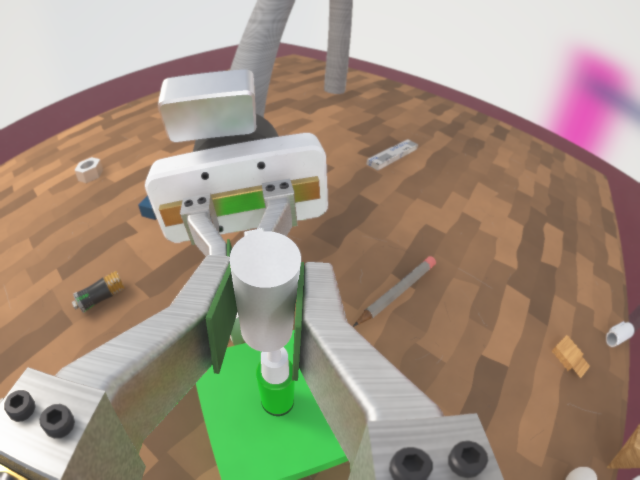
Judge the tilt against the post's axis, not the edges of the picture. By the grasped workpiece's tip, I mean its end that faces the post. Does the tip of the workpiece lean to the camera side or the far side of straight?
It leans to the far side, by 5°.
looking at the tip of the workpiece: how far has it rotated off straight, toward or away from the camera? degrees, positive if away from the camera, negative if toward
+5°
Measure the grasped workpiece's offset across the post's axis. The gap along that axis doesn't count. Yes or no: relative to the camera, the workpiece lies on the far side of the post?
No
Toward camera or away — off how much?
5.2 mm toward the camera.
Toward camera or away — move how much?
5.2 mm away from the camera.
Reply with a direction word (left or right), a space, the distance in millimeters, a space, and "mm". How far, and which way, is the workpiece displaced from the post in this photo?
left 2.0 mm
